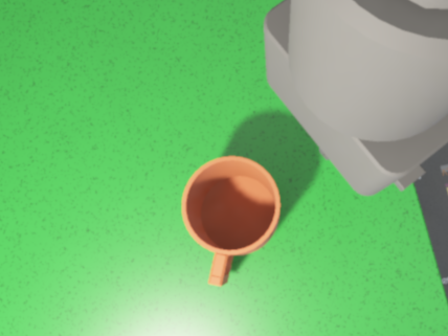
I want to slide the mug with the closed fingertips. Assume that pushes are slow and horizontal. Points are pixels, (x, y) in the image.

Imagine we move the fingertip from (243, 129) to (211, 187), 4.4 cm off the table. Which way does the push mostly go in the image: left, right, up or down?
down

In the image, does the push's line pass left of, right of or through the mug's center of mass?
Left of it

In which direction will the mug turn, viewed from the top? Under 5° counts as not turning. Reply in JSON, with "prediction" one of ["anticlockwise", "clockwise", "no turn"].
{"prediction": "anticlockwise"}
